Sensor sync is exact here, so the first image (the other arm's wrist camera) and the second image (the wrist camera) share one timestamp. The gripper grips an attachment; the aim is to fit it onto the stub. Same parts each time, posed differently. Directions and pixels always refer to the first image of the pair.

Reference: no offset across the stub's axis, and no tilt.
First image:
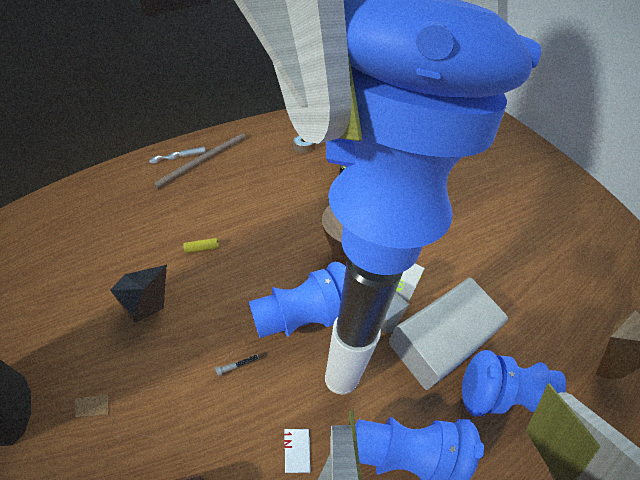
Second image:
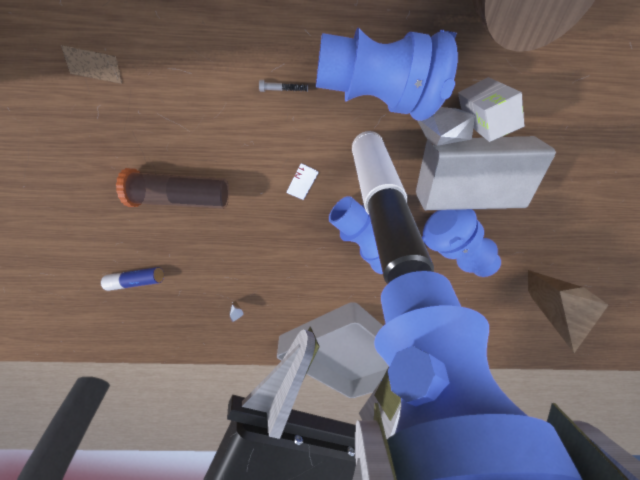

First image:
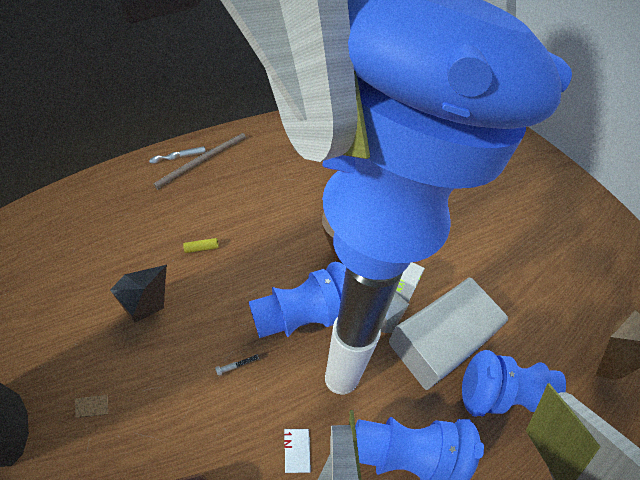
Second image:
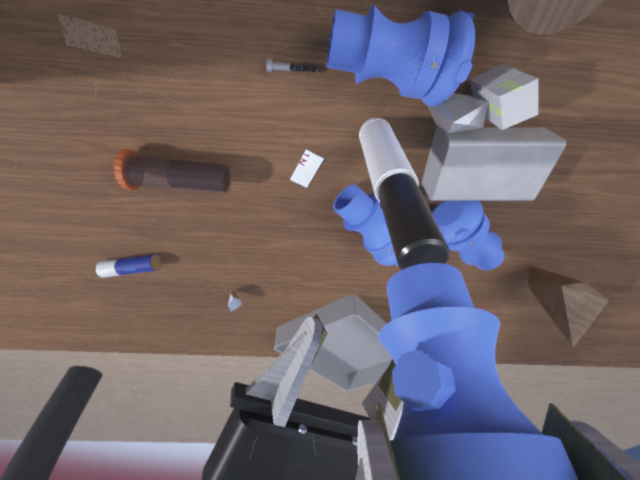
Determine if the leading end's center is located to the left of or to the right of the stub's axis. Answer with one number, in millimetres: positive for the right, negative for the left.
-2
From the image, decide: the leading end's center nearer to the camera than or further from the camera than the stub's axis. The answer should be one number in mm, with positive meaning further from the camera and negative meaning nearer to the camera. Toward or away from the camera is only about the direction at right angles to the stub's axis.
-3
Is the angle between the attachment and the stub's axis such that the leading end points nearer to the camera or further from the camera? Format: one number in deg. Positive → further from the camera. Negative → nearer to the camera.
6
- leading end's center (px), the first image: (374, 243)
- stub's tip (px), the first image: (376, 261)
